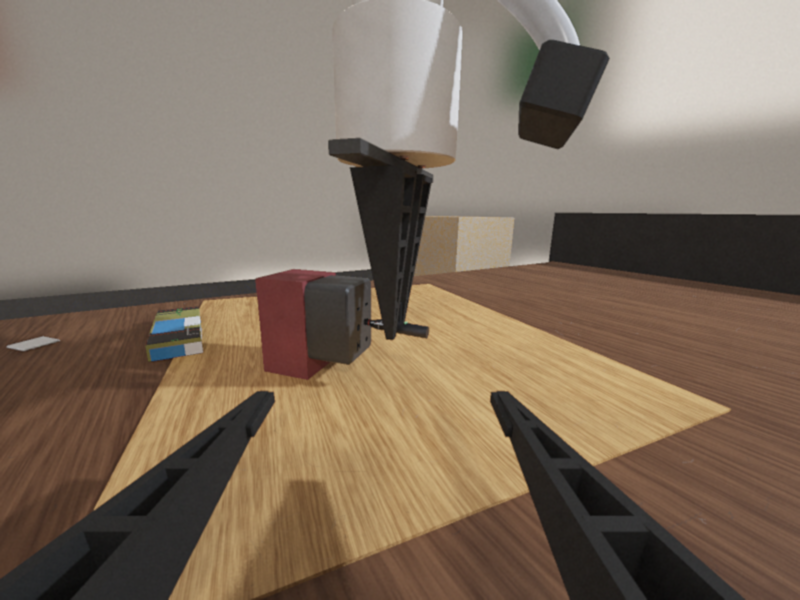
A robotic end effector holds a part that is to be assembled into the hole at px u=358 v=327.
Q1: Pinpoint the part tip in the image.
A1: (364, 321)
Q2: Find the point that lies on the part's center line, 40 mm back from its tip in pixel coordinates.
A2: (423, 331)
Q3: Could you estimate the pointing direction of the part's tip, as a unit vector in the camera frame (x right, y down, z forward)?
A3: [-0.93, -0.14, 0.34]
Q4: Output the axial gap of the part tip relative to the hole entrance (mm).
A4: 5.8 mm
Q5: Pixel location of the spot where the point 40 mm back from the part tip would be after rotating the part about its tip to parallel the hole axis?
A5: (424, 329)
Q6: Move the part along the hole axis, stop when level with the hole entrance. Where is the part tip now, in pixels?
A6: (356, 320)
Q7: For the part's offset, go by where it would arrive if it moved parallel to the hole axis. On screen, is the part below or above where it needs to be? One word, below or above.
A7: above
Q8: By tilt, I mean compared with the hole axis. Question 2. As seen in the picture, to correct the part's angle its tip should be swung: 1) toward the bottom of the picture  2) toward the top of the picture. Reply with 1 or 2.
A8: 1
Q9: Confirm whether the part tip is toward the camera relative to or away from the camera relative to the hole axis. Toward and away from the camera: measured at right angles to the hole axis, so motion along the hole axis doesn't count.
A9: toward
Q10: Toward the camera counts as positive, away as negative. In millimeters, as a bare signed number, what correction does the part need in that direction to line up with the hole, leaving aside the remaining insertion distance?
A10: -4.8
